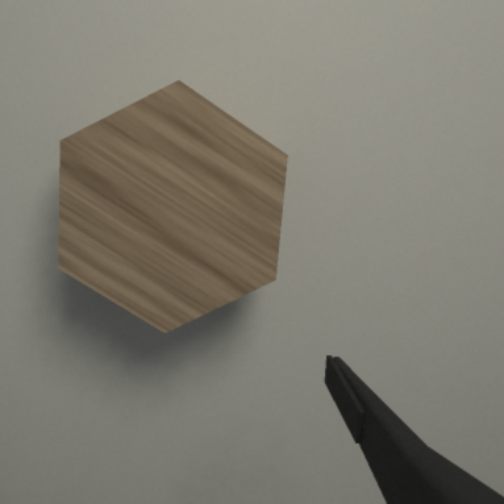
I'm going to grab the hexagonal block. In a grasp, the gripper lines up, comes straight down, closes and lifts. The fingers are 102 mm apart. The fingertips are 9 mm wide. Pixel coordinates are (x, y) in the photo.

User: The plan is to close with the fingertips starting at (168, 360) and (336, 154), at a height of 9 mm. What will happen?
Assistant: It slips out as the fingers close.
